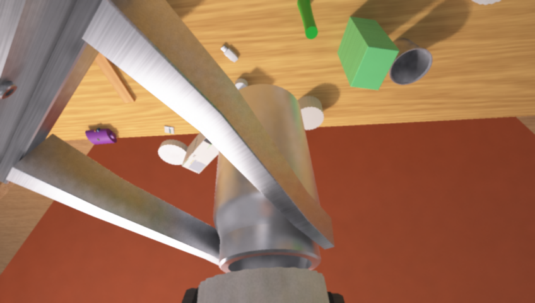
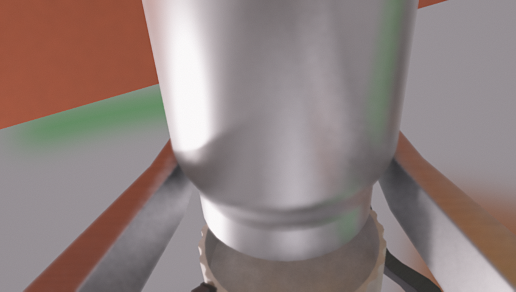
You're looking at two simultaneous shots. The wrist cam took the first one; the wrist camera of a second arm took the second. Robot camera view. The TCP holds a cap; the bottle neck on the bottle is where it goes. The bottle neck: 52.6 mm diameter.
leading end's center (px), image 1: (261, 283)
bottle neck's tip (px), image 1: (270, 267)
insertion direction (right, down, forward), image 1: [-0.04, -0.78, 0.62]
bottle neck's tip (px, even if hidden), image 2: (285, 197)
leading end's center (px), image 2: (290, 235)
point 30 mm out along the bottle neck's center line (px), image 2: (287, 259)
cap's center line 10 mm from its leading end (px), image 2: (291, 256)
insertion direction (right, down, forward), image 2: [-0.06, -0.80, -0.60]
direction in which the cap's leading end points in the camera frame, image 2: [-0.09, -0.79, -0.61]
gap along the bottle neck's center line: 8.9 mm
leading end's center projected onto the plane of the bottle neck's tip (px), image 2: (290, 215)
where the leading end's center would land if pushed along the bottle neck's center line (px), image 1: (261, 263)

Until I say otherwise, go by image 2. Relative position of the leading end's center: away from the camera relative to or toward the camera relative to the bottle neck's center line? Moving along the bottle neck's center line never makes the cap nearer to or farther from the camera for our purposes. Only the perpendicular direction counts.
toward

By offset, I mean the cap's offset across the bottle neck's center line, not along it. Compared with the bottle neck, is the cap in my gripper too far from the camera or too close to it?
It's too close to the camera.

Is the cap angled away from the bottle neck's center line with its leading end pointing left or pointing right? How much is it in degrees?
left, 2°

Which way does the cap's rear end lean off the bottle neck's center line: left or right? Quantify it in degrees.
right, 2°

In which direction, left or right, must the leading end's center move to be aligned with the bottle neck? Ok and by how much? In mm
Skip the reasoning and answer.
left, 1.3 mm

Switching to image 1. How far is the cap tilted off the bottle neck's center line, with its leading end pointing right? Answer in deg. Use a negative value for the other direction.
-2

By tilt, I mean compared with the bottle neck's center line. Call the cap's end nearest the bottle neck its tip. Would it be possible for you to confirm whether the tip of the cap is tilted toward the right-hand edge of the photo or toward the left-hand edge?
It is tilted toward the left-hand edge.
